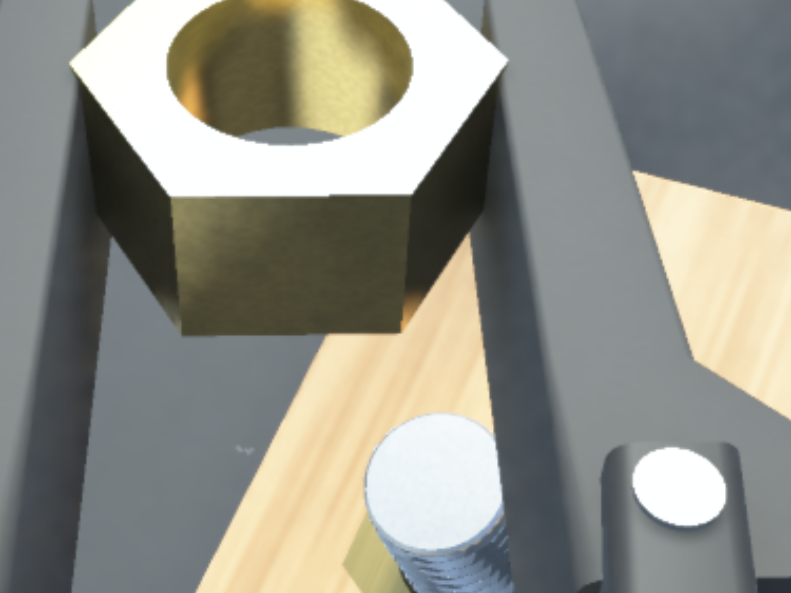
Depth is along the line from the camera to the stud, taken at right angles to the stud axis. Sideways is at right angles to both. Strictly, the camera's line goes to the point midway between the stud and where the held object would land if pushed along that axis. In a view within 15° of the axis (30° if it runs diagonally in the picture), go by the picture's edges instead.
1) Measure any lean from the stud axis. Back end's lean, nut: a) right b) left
a

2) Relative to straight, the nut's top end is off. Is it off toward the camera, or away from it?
away

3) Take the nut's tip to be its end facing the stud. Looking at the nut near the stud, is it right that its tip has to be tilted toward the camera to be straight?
No
